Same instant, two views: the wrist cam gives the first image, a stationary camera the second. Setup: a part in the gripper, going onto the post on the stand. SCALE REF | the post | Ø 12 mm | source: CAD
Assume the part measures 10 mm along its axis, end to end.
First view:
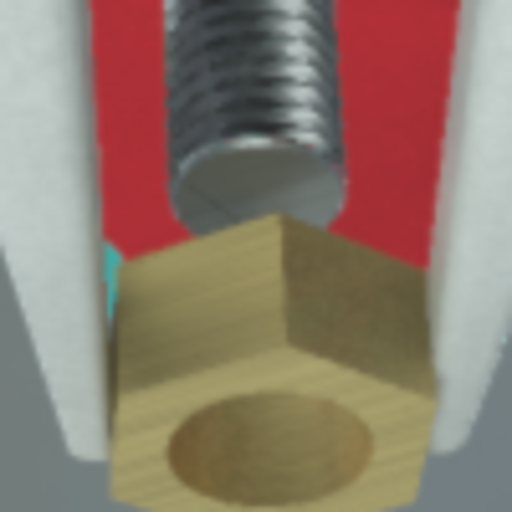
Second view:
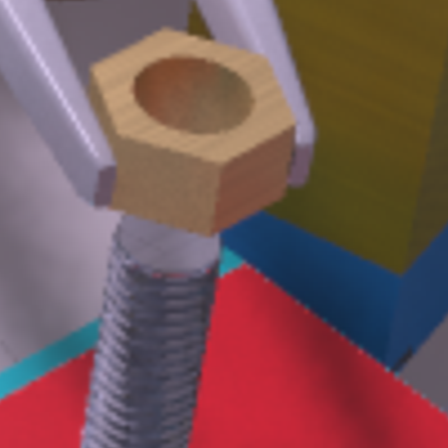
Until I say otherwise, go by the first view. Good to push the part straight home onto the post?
Yes. It's lined up and straight, so push it straight on.
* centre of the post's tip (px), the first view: (257, 199)
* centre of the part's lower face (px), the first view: (264, 317)
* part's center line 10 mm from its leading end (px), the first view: (270, 448)
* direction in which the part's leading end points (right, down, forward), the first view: [-0.02, -0.83, 0.56]
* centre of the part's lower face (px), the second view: (181, 170)
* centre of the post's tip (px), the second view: (169, 237)
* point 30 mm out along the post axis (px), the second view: (205, 16)
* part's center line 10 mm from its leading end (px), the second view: (193, 96)
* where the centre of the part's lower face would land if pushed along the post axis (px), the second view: (169, 238)
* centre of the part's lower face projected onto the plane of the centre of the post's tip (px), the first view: (258, 200)
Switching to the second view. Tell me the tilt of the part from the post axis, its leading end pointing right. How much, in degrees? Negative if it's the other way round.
0
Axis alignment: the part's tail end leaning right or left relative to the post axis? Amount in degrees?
0 degrees
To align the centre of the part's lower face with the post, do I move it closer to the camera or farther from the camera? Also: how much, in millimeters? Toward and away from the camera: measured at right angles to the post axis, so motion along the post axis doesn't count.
farther, 0.1 mm
